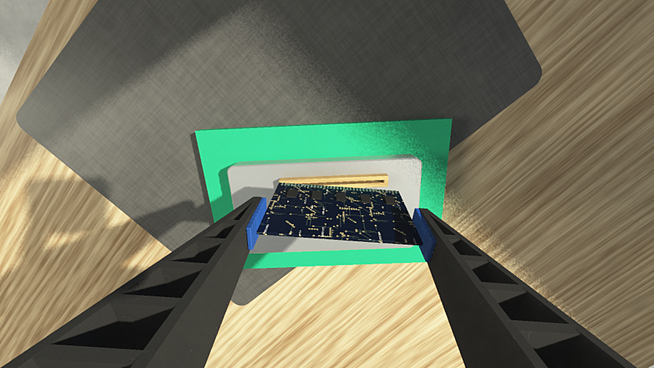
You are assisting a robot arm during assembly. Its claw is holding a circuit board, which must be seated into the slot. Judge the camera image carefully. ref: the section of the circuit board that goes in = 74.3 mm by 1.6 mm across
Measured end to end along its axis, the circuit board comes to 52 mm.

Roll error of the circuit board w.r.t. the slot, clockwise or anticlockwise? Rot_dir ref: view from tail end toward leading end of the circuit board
Clockwise
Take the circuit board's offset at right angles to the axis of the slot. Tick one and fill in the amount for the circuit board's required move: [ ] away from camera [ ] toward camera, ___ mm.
Away from camera, 7.1 mm
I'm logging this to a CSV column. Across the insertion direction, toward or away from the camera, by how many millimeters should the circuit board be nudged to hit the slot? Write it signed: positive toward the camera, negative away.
-7.1
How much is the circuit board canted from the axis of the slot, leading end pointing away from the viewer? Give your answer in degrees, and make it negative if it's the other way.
-7.6
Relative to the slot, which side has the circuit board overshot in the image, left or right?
Right
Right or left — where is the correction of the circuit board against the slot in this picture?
Left
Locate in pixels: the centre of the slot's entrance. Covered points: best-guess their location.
[333, 183]
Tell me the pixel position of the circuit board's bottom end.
[338, 187]
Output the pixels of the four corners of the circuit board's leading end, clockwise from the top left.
[281, 182], [395, 190], [395, 192], [281, 184]
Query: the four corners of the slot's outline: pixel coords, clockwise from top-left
[285, 184], [382, 180], [382, 182], [285, 186]
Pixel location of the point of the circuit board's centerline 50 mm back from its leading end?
[339, 236]
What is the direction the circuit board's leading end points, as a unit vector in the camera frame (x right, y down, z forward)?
[0.02, -0.45, 0.89]
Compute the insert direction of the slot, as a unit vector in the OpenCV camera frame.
[0.01, -0.33, 0.94]
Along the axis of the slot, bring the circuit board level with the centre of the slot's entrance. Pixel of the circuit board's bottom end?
[337, 174]
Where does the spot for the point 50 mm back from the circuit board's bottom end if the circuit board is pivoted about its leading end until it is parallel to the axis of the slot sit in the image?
[341, 223]
